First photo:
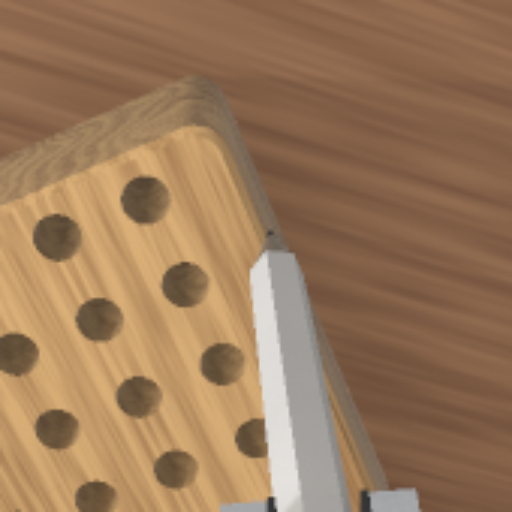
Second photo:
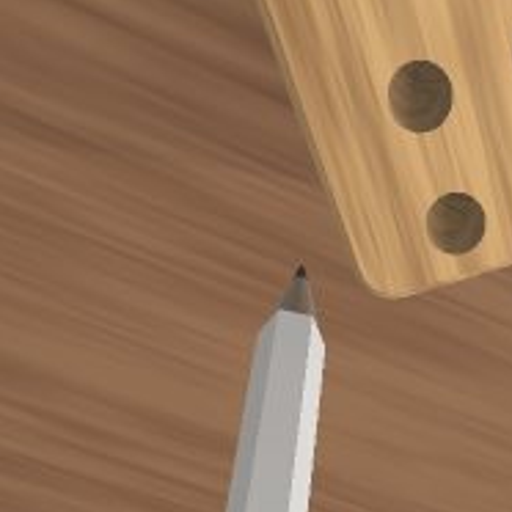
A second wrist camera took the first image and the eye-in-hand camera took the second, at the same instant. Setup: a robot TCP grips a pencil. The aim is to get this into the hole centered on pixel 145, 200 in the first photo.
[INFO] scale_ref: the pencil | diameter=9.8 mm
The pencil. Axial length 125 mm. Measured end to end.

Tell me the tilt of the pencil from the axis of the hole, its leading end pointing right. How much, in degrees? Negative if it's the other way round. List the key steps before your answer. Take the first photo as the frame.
Leading end at (270, 233)
50 mm back along its center line: (286, 338)
If it were straight, that would be at (286, 338)
The difference has a component of 0.0 px left
At about 6.28 px/mm, that's 0.0 / 6.28 = 0.0 mm
Its back end leans asin(0.0 / 50) = 0° that way
=> 0
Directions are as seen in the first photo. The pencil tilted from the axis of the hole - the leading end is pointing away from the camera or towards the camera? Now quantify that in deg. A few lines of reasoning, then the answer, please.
Leading end at (270, 233)
50 mm back along its center line: (286, 338)
If it were straight, that would be at (286, 338)
The difference has a component of 0.0 px towards the camera
At about 5.76 px/mm, that's 0.0 / 5.76 = 0.0 mm
Its back end leans asin(0.0 / 50) = 0° that way
=> 0°
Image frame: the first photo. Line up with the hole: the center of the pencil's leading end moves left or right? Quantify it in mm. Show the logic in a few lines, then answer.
Leading end at (270, 233), hole at (145, 200)
Gap along the axis ≈ 21.1 mm
Pushed straight in, it lands at (264, 198)
Its miss has a component of 119.0 px right
Scale that way ≈ 4.82 px/mm
Offset = 119.0 / 4.82 = 24.7 mm
=> 24.7 mm left
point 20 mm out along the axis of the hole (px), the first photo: (142, 232)
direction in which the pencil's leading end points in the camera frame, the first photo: [-0.01, -0.49, 0.87]
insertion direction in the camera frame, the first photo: [-0.01, -0.49, 0.87]
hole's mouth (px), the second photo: (455, 224)
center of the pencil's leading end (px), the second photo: (302, 268)
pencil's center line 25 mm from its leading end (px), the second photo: (290, 351)
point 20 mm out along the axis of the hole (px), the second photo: (457, 280)
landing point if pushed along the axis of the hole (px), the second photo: (310, 209)
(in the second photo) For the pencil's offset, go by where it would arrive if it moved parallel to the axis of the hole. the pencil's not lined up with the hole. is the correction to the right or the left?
to the right
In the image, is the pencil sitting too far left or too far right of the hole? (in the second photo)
Left
